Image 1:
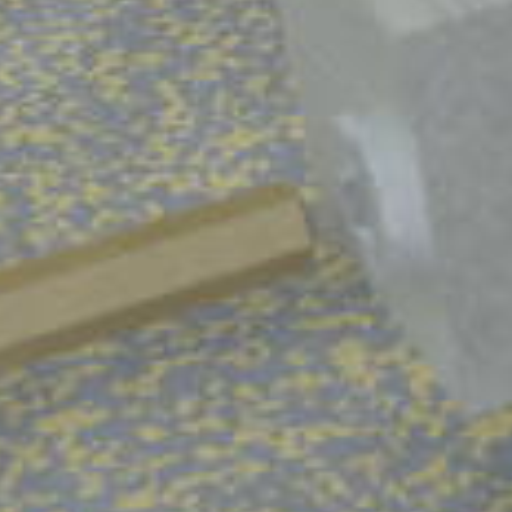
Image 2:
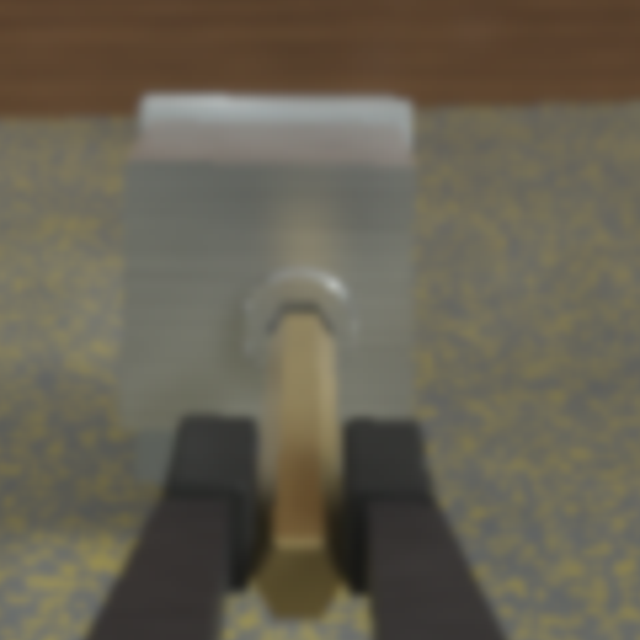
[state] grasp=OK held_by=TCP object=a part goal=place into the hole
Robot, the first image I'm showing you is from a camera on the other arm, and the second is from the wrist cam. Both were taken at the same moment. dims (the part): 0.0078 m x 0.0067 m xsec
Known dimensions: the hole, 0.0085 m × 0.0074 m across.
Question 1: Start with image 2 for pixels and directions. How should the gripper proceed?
It's lined up and straight, so push it straight in.
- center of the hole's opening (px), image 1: [357, 203]
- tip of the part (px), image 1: [303, 222]
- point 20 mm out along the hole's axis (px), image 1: [121, 279]
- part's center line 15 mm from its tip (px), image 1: [125, 280]
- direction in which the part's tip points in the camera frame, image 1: [0.90, -0.29, 0.32]
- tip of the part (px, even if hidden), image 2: [301, 340]
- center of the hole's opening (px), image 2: [299, 329]
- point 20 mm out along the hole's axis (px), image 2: [298, 381]
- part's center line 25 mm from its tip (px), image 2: [300, 410]
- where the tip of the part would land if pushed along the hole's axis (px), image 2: [301, 329]
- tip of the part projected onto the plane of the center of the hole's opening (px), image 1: [358, 204]
